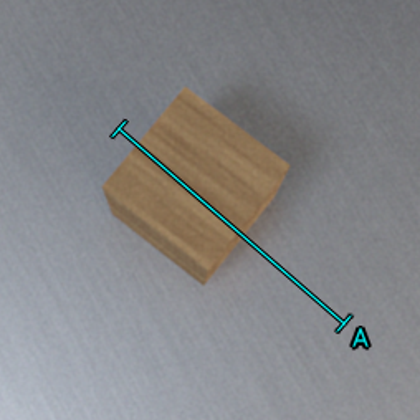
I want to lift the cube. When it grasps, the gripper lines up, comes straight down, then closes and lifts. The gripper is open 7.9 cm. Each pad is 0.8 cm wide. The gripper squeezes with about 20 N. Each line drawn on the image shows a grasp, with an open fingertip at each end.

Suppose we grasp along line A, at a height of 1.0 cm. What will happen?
It's held firmly, and lifts cleanly.
